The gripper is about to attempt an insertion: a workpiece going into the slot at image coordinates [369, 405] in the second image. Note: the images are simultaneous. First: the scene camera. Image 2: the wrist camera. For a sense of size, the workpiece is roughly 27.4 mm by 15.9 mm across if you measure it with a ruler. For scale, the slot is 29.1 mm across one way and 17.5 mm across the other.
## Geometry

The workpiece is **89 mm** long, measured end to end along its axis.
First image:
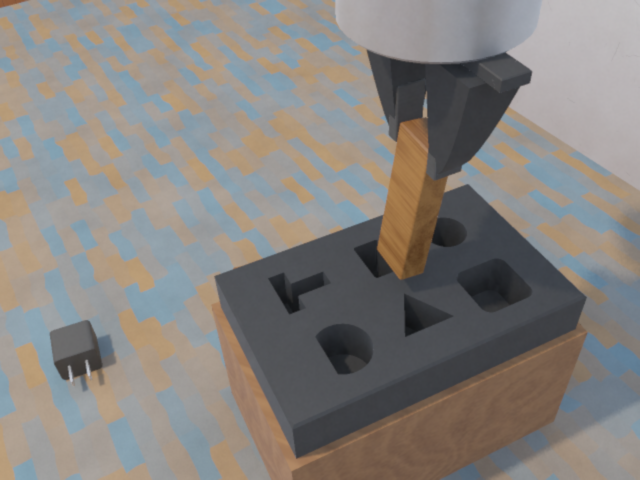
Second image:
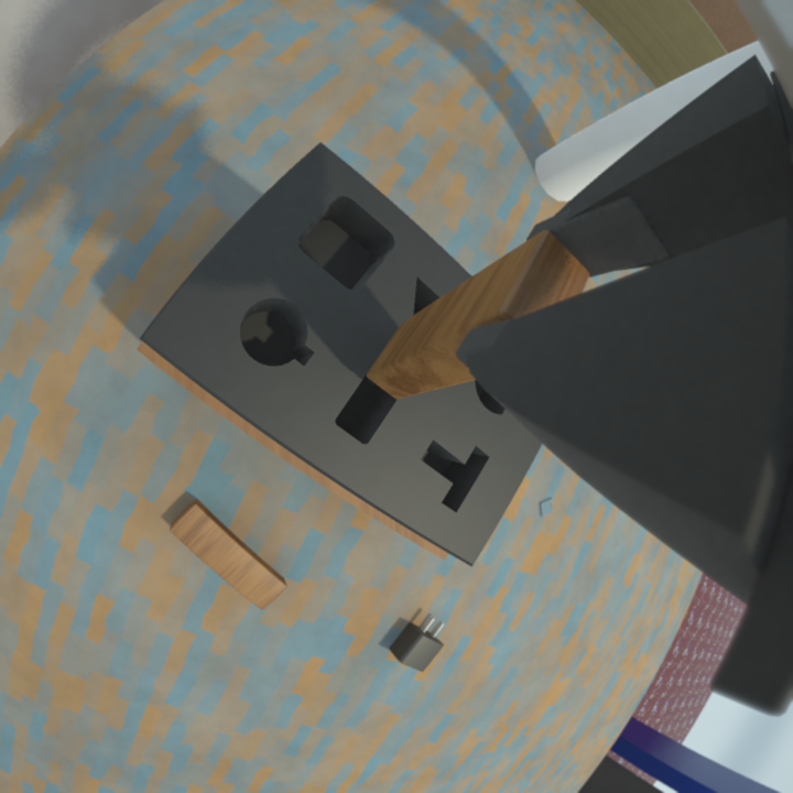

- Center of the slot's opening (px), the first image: (376, 258)
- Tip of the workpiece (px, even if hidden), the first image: (399, 261)
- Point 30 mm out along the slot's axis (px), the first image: (377, 221)
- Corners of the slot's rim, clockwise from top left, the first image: (352, 248), (377, 238), (401, 268), (375, 278)
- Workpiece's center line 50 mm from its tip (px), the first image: (414, 195)
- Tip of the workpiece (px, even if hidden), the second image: (399, 360)
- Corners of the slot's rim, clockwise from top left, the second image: (372, 365), (403, 390), (366, 446), (333, 422)
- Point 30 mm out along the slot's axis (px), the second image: (399, 407)
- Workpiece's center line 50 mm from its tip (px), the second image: (462, 331)
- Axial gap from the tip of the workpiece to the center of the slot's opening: 12.7 mm
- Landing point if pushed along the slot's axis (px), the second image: (386, 363)
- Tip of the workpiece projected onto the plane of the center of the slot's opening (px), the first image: (398, 276)
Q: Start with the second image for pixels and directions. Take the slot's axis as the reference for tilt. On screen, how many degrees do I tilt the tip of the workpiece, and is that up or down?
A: 6°, up
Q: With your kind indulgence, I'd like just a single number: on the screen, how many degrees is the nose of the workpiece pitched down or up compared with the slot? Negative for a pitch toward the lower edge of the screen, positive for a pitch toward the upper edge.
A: -6°
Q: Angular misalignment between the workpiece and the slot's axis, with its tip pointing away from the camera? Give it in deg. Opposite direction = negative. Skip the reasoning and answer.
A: 3
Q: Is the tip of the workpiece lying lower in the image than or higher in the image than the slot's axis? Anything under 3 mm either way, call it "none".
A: Higher
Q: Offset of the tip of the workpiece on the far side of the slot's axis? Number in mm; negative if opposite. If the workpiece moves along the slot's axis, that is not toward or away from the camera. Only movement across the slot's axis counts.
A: 9.1
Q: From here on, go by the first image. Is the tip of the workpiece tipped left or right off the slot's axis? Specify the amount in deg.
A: Left, 6°
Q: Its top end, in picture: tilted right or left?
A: right
